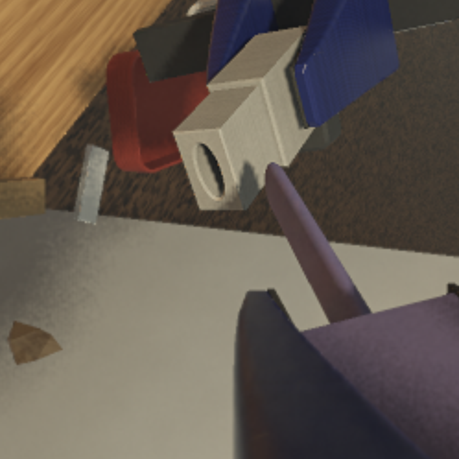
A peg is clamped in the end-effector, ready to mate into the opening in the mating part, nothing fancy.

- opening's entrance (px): (208, 172)
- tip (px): (279, 192)
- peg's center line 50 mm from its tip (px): (360, 338)
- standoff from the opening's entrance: 4 mm
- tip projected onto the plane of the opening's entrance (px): (285, 182)
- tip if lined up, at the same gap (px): (201, 181)

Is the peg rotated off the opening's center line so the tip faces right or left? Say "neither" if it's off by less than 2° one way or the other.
left

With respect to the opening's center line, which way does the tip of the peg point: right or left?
left

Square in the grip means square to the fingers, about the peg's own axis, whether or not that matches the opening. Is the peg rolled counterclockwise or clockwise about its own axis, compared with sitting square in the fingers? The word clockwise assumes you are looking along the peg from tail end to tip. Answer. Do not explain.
counterclockwise

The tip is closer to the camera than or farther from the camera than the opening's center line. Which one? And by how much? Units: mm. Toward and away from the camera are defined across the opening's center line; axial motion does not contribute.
closer, 10 mm

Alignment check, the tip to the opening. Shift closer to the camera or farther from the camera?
farther

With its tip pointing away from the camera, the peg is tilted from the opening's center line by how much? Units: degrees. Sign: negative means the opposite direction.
28

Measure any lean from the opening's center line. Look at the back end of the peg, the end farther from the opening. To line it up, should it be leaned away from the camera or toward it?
Away
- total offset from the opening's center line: 18 mm
